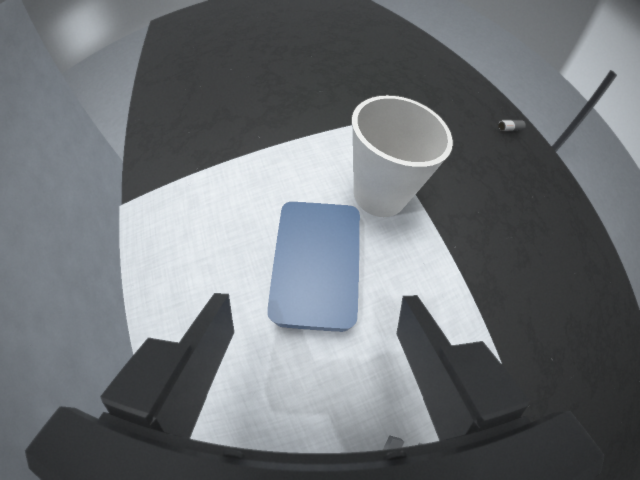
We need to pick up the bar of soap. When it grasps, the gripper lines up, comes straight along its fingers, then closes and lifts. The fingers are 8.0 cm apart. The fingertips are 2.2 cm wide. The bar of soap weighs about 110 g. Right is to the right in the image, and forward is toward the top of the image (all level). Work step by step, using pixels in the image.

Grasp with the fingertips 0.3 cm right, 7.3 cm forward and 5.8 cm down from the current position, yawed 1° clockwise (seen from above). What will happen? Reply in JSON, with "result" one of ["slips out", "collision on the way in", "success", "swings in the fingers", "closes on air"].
Open fingertips: (267, 228) and (371, 231)
Their height above the table: 1.5 cm
Way in: clear.
The fingers overlap it by 2.5 cm from their tips.
Width at the pads: 5.8 cm
Once gripped, the pads press on it head-on.
Weight: about 110 g
Center of mass: (316, 266)
The pads can hold that.
Answer: {"result": "success"}
